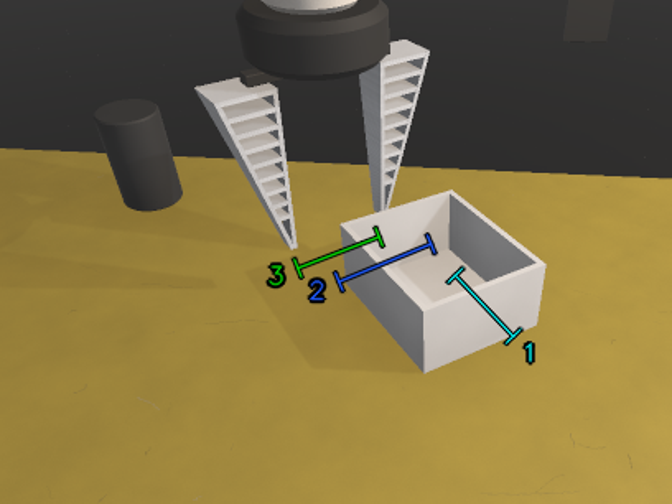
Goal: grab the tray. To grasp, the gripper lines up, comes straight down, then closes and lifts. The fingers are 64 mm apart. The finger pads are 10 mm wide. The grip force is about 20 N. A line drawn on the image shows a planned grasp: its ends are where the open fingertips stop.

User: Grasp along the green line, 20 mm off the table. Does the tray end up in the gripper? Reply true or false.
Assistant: false
